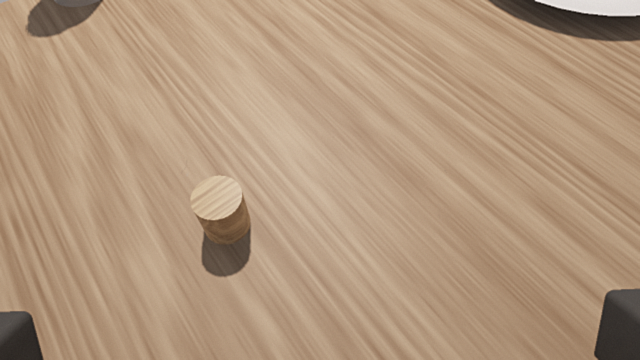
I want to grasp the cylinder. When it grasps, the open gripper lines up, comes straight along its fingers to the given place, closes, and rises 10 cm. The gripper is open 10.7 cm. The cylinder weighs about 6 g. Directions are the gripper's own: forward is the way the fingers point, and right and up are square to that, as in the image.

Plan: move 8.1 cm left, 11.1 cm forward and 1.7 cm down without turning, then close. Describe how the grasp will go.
It's held firmly, and lifts cleanly.

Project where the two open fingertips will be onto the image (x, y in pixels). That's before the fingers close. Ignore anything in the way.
[23, 219] and [257, 212]

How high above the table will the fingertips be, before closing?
1.3 cm

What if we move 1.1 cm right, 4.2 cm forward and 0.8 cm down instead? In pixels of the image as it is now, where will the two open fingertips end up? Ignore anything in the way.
[175, 272] and [537, 259]
